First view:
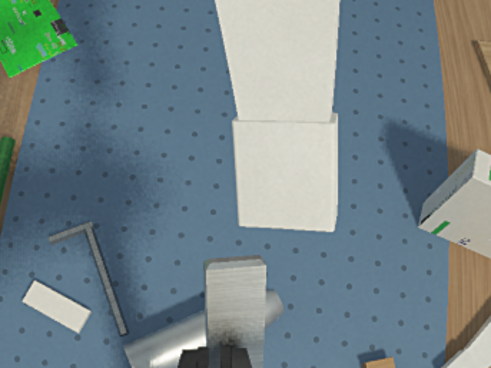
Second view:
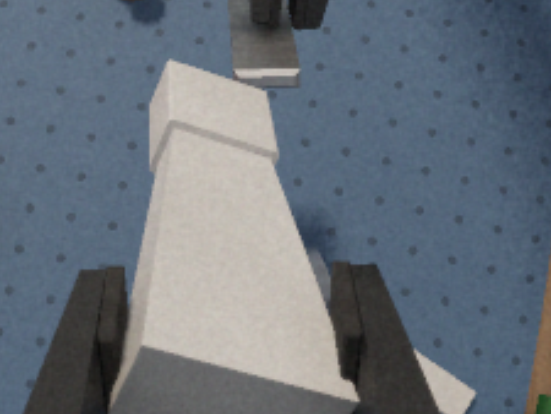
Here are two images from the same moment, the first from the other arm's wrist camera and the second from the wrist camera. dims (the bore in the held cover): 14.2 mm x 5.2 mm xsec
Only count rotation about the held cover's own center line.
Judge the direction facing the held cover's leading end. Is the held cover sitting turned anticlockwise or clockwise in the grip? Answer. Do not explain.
Anticlockwise
